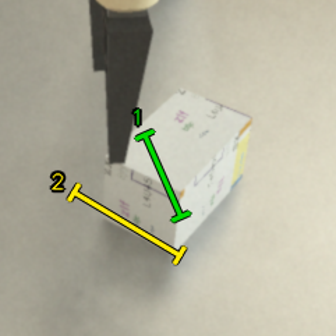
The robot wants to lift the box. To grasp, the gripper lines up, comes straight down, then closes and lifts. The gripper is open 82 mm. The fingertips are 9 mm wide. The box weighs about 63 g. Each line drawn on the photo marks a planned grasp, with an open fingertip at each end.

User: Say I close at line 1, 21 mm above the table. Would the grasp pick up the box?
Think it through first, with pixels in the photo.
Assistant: Open fingertips: (144, 135) and (180, 216)
Way in: a finger hits the box at (178, 180).
Answer: No.
